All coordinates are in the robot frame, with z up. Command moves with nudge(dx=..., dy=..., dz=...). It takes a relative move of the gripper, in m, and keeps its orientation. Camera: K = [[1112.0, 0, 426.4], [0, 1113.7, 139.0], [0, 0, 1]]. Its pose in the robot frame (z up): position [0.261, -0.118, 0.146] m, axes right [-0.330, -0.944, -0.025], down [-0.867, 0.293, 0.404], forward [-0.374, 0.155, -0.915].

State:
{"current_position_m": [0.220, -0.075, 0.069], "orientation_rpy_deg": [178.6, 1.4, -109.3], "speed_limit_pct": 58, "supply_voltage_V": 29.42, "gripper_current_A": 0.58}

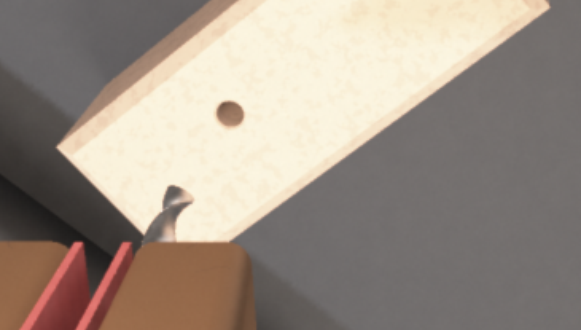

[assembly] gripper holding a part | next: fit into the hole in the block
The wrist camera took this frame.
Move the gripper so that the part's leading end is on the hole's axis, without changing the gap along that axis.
nudge(dx=-0.001, dy=0.000, dz=0.000)

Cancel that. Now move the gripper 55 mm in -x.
nudge(dx=-0.055, dy=0.000, dz=0.000)
